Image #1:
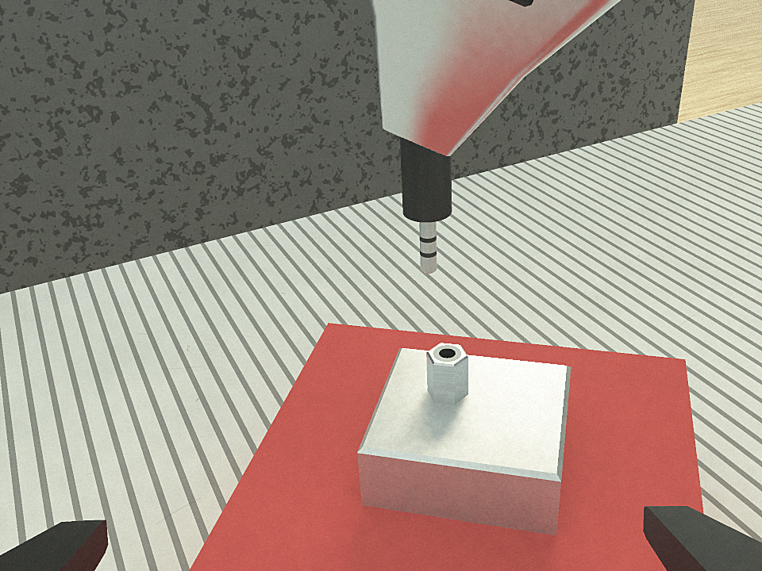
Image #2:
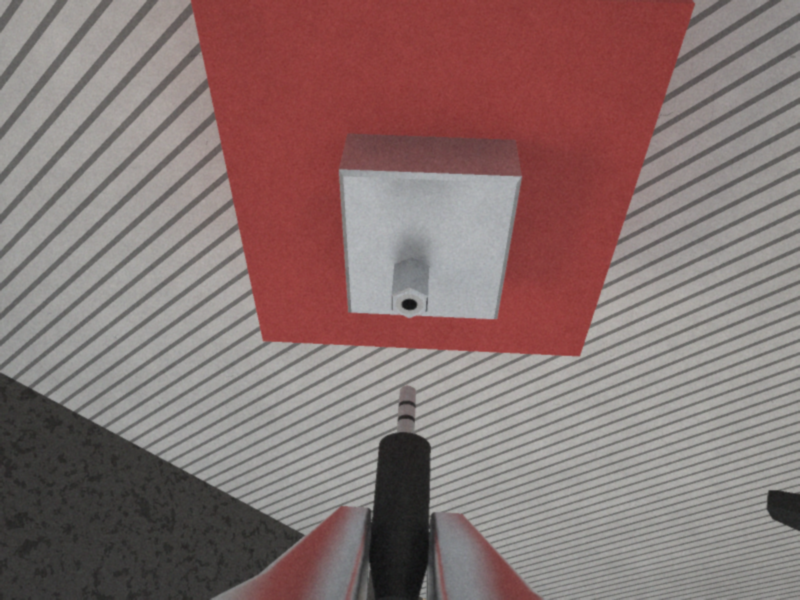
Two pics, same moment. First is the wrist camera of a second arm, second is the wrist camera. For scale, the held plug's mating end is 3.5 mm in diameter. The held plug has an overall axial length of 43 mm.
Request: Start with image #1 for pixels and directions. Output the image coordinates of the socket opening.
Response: [447, 353]
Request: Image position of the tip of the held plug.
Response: [428, 270]
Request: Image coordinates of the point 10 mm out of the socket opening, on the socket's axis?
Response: [446, 316]
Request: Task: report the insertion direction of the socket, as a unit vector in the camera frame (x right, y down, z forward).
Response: [0.05, 0.86, 0.51]
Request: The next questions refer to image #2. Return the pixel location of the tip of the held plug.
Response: [408, 389]
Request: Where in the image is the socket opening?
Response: [409, 304]
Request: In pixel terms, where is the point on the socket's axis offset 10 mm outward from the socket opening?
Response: [407, 336]
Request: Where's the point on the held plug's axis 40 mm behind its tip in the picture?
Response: [397, 586]
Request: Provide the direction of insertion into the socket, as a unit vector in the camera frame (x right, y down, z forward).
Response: [0.05, -0.69, 0.72]
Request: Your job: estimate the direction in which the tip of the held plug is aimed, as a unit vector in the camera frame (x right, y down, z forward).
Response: [0.05, -0.69, 0.72]
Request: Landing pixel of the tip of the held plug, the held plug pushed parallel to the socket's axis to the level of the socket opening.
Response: [412, 315]
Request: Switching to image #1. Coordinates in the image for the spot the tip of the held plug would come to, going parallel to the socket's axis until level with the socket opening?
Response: [430, 353]
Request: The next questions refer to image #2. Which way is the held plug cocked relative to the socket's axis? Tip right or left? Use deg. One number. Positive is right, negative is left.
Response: 0
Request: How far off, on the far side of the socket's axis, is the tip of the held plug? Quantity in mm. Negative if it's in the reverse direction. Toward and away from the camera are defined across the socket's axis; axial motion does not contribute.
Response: +3.6
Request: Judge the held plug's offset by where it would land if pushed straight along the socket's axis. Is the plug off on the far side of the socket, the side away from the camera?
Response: Yes
